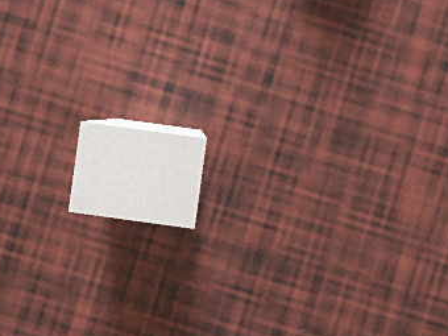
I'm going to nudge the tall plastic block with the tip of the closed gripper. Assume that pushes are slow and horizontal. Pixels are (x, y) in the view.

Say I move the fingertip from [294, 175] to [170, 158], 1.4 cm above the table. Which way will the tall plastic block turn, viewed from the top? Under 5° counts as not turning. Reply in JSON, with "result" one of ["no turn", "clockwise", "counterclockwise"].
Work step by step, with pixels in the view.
In the view, it goes mostly left.
The center of mass is at [148, 162]. Projected to the push's height, it's at [153, 156].
The push's line passes through the center of mass.
Pushing left, through the center of mass, slides it with almost no turn.
Answer: {"result": "no turn"}
